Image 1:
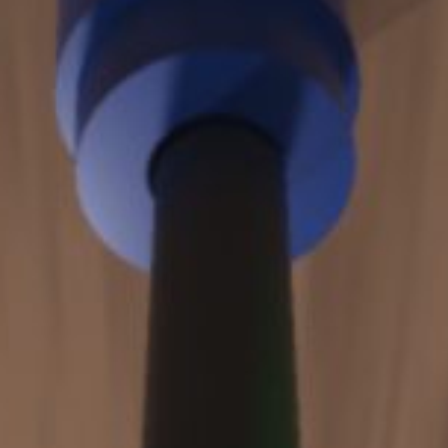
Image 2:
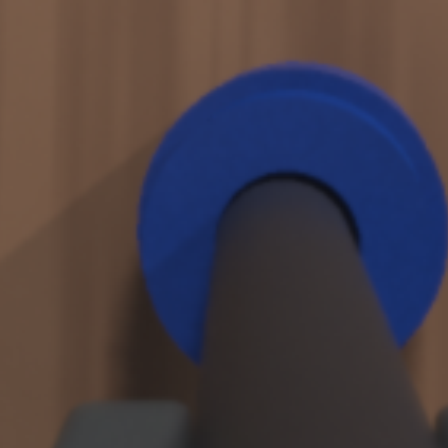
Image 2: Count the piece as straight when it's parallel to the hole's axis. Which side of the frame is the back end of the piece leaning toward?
Right

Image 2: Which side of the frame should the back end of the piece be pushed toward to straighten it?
Left

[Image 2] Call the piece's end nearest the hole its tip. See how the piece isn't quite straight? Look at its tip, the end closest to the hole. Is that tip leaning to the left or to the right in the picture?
Left
